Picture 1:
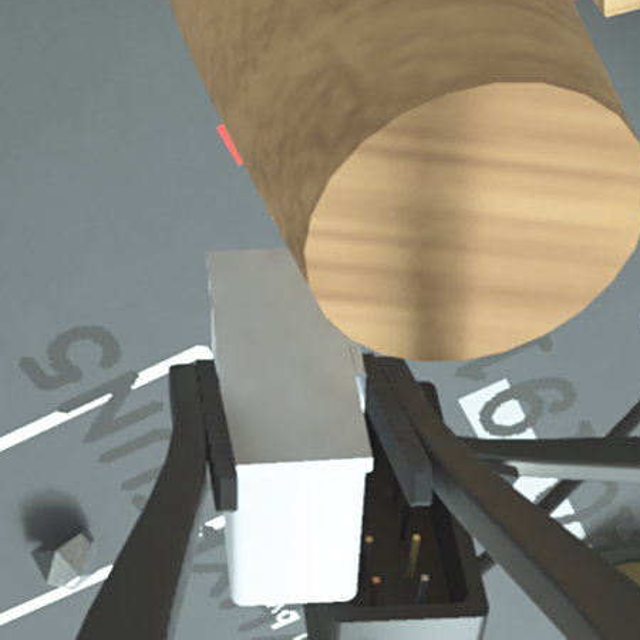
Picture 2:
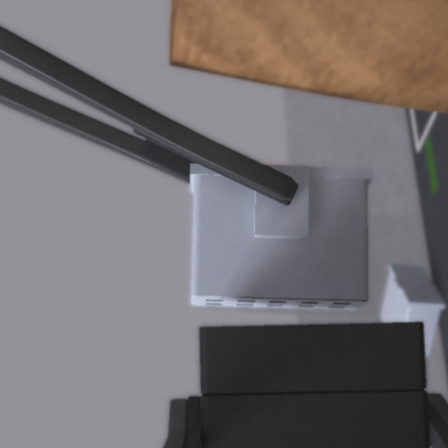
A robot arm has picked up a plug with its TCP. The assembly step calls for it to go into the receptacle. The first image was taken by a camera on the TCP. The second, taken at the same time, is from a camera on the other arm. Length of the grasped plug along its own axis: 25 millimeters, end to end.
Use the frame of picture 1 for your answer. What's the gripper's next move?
Swing the plug's rear end 2° toward the viewer, pivoting on its leading end. Move the plug 0.0132 m to the right and 0.0067 m away from the viewer. Then slide it straight in.
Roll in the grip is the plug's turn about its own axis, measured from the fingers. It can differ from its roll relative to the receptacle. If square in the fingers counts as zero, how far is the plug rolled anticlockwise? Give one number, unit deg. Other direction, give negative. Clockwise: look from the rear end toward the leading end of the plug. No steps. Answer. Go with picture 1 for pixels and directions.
0
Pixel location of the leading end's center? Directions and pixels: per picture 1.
x=279, y=493
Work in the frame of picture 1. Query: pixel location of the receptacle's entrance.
x=386, y=492
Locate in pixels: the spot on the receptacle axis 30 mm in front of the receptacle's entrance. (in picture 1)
x=410, y=330
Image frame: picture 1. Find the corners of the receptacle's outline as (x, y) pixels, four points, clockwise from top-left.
x=312, y=396, x=422, y=392, x=470, y=602, x=345, y=607
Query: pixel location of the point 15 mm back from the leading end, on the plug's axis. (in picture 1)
x=281, y=409
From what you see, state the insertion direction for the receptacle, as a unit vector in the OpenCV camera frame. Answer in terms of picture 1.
[0.02, 0.75, 0.66]
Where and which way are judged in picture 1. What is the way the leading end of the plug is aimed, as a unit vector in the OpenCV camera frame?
[0.04, 0.78, 0.63]
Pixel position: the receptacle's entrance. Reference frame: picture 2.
x=305, y=327
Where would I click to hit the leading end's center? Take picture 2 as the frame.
x=277, y=303
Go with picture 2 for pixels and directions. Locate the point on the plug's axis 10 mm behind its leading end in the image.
x=277, y=252
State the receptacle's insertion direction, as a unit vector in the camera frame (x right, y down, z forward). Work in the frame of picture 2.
[0.02, 0.99, -0.13]
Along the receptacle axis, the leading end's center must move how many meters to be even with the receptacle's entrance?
0.0057 m
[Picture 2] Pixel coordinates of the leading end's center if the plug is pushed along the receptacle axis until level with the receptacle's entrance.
x=277, y=333
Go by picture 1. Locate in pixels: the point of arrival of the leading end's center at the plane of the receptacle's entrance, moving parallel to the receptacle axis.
x=277, y=521
